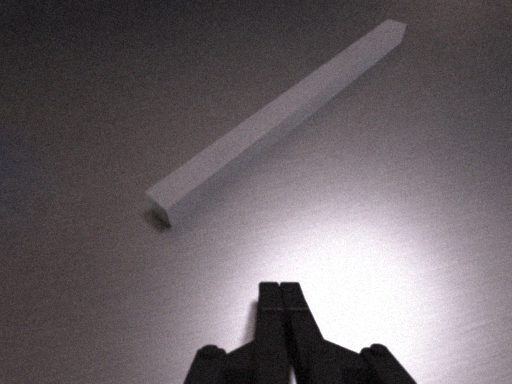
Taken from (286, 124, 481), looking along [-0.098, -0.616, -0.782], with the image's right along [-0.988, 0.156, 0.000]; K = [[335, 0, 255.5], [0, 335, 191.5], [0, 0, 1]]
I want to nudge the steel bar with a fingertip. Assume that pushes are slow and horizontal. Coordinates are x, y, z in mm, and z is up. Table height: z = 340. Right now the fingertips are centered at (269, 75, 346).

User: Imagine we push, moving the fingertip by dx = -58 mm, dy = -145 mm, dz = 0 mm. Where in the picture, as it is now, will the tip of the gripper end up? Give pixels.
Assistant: (318, 84)

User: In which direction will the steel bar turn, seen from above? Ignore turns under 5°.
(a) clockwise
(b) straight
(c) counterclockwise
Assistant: b
